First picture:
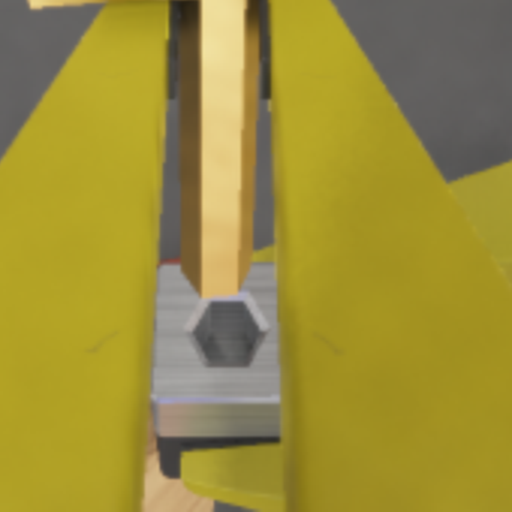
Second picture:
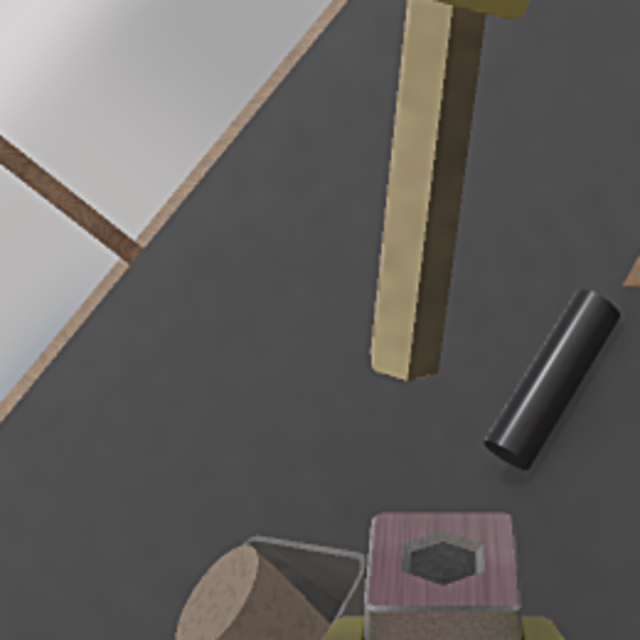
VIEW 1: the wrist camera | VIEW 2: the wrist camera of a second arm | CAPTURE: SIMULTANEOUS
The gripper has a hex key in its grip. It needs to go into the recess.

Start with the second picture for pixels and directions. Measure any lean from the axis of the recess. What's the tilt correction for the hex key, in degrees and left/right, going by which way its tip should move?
6.8° right
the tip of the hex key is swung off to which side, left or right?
left
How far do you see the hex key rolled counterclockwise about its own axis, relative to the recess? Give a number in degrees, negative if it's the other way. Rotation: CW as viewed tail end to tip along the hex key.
6.1
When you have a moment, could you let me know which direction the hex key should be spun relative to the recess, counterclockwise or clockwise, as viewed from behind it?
Clockwise
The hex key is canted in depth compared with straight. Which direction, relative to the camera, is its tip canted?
Away from the camera
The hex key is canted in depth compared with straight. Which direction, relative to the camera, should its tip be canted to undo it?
Toward the camera
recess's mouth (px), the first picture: [226, 328]
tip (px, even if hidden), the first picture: [216, 270]
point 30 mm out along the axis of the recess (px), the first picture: [221, 200]
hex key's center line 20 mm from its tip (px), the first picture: [217, 151]
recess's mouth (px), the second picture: [443, 556]
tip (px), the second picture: [403, 366]
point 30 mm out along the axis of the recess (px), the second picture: [443, 302]
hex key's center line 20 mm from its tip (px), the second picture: [425, 179]
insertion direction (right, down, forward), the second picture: [0.00, 0.91, 0.41]
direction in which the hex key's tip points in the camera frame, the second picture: [-0.12, 0.89, 0.43]
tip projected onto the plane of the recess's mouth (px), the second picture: [406, 553]
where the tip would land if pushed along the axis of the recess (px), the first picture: [221, 363]
